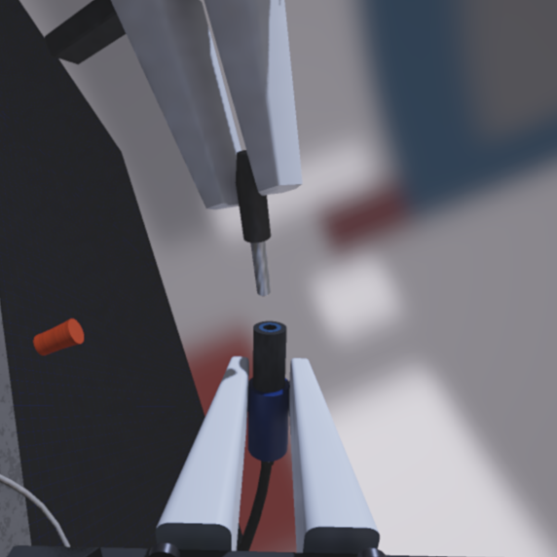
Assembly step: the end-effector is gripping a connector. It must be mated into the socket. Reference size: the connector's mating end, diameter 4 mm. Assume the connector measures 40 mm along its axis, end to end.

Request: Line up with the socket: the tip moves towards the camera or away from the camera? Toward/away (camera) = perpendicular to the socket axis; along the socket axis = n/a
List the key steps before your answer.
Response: Tip at (264, 293), socket at (270, 327)
Gap along the axis ≈ 11.7 mm
Pushed straight in, it lands at (263, 331)
Its miss has a component of 4.0 px towards the camera
Scale that way ≈ 1.37 px/mm
Offset = 4.0 / 1.37 = 2.9 mm
=> away
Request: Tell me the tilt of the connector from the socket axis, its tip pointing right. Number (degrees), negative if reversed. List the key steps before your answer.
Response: Tip at (264, 293)
30 mm back along its center line: (251, 192)
If it were straight, that would be at (265, 186)
The difference has a component of 12.9 px left
At about 3.89 px/mm, that's 12.9 / 3.89 = 3.3 mm
Its rear end leans asin(3.3 / 30) = 6° that way, so its tip points right
=> +6
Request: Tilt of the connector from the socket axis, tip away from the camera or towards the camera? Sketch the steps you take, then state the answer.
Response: If it were straight, the connector would be seen about 72° from end-on
It's seen about 56° from end-on
Its rear end leans 72 - 56 = 16° towards the camera, so its tip points away from the camera
=> away
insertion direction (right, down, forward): [-0.02, 0.97, 0.24]
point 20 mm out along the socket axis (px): (271, 263)
